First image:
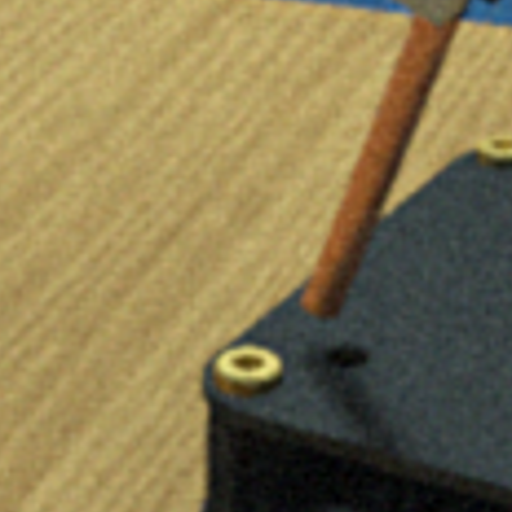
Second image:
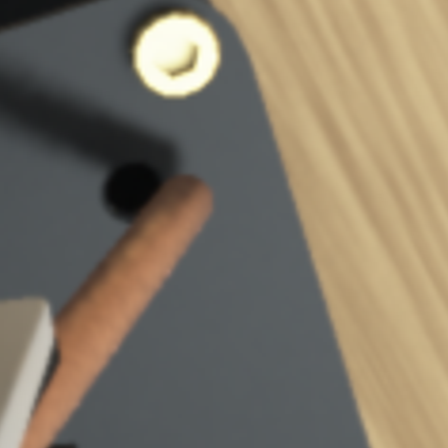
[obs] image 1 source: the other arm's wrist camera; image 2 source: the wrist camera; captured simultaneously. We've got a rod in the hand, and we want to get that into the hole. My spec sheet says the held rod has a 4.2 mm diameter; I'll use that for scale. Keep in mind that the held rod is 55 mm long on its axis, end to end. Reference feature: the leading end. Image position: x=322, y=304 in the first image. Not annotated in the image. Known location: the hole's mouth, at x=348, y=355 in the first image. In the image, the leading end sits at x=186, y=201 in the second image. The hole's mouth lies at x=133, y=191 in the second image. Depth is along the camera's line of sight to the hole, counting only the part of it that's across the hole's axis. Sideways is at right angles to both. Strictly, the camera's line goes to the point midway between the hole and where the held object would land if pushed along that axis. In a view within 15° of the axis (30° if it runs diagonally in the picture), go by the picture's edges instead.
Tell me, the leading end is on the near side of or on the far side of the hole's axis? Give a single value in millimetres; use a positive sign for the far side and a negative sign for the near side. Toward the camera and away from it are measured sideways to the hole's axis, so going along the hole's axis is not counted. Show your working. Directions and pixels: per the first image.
The first image: leading end at x=322, y=304, hole at x=348, y=355
The second image: leading end at x=186, y=201, hole at x=133, y=191
Let g be the gap along the axis, d the offset away from the first image's camera, and s the offset to the right in the first image
s ≈ -2.9 mm
In the first image it looks 5.0 mm out along the axis: 0.88 g + 0.47 d = 5.0
In the second image it looks 2.2 mm out along the axis: 0.33 g + 0.88 d + 0.35 s = 2.2
Solving: g = 4.7 mm, d = 1.9 mm
Final answer: 1.9
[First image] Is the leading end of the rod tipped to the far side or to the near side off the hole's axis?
Far side
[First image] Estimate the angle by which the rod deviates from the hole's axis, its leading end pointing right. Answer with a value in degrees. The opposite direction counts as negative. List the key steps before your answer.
Leading end at x=322, y=304
30 mm back along its center line: x=414, y=76
If it were straight, that would be at x=334, y=26
The difference has a component of 81.0 px right
At about 10.64 px/mm, that's 81.0 / 10.64 = 7.6 mm
Its rear end leans asin(7.6 / 30) = 15° that way, so its leading end points left
Final answer: -15
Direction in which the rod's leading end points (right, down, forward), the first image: [-0.28, 0.75, 0.59]
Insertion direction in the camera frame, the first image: [-0.04, 0.92, 0.38]
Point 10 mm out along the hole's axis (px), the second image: x=150, y=233
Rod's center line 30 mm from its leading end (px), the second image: x=74, y=347
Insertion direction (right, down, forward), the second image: [-0.30, -0.19, 0.94]
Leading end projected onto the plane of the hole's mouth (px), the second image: x=177, y=182
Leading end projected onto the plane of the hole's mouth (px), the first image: x=320, y=345
